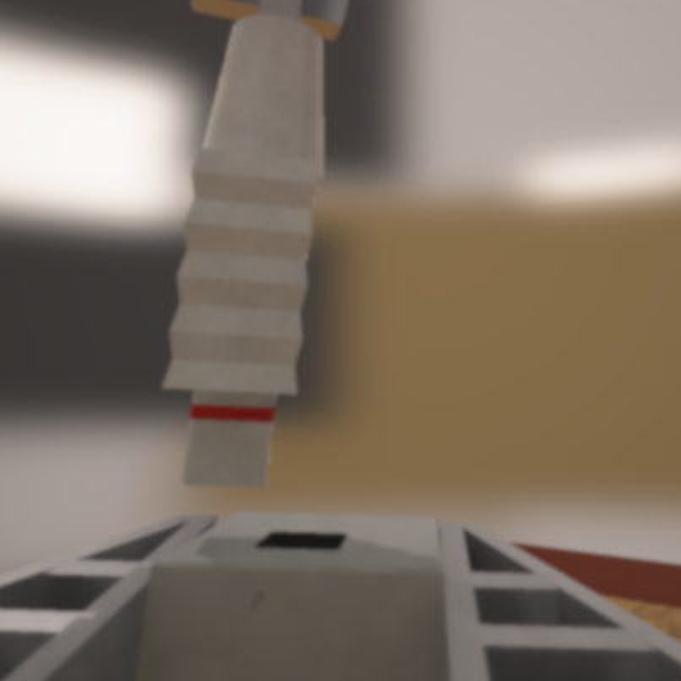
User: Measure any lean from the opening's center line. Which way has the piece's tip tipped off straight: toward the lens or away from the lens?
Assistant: Away from the lens, by 5°.
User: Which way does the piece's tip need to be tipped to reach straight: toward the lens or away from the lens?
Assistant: Toward the lens, by 5°.
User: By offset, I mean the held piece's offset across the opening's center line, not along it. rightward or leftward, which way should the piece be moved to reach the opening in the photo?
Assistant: rightward
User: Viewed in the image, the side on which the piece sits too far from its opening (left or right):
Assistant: Left
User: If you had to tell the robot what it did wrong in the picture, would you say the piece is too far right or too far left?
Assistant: I'd say it's too far left.
